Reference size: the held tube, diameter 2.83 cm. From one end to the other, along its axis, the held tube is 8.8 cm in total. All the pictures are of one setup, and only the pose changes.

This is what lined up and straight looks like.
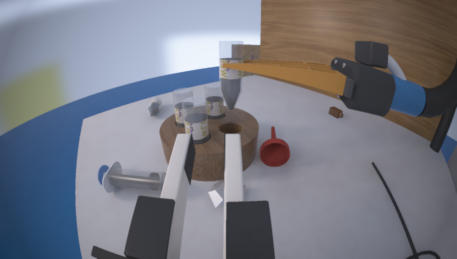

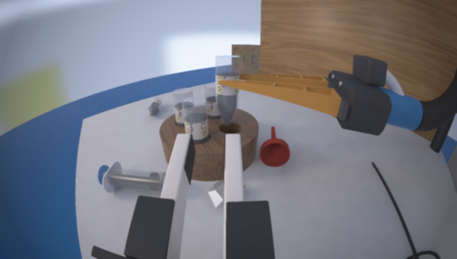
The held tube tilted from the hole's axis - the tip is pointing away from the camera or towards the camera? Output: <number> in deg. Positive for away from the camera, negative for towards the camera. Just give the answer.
-1
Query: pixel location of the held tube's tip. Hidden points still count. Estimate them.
[227, 124]
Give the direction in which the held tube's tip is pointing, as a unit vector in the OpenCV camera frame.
[-0.01, 0.88, 0.47]
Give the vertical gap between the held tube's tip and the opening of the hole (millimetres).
8.0

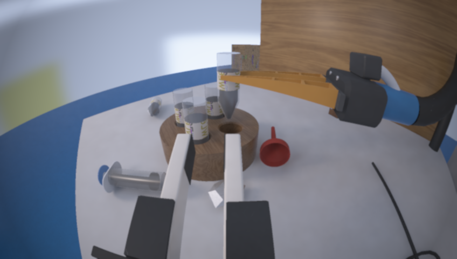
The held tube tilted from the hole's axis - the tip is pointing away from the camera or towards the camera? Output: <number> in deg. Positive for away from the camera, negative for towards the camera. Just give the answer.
1
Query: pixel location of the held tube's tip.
[228, 118]
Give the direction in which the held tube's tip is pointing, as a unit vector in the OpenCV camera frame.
[0.01, 0.86, 0.51]
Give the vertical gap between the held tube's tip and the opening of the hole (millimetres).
11.2

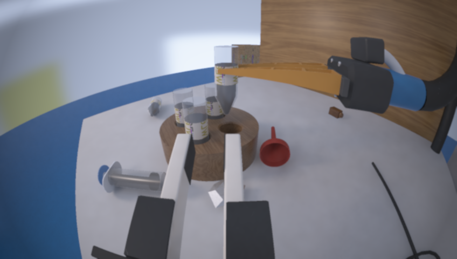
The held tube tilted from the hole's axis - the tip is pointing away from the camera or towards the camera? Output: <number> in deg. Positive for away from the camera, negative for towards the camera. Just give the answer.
3
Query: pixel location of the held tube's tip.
[226, 113]
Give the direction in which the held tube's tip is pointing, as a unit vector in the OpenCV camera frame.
[0.00, 0.84, 0.54]
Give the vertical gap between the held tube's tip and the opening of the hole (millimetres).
19.7

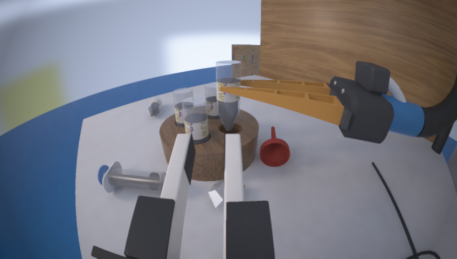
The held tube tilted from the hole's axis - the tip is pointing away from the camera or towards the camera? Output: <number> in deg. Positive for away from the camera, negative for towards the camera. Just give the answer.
1
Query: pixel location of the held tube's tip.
[228, 129]
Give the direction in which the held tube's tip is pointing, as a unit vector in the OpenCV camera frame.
[0.00, 0.86, 0.50]
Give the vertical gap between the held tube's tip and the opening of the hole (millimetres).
1.8

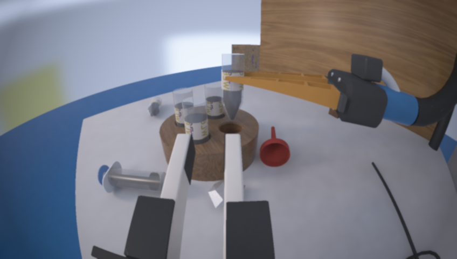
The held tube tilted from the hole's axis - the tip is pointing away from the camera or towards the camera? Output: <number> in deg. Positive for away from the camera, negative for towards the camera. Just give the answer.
-2
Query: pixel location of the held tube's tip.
[232, 119]
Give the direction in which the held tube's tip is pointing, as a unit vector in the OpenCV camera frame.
[-0.01, 0.89, 0.46]
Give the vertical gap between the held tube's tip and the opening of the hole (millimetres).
9.7

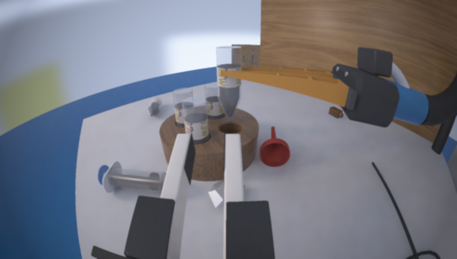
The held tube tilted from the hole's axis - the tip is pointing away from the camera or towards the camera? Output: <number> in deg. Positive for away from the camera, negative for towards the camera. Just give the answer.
3
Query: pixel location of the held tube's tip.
[230, 116]
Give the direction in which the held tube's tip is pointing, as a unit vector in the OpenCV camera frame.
[0.02, 0.84, 0.54]
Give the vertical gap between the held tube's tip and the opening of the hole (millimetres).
19.2
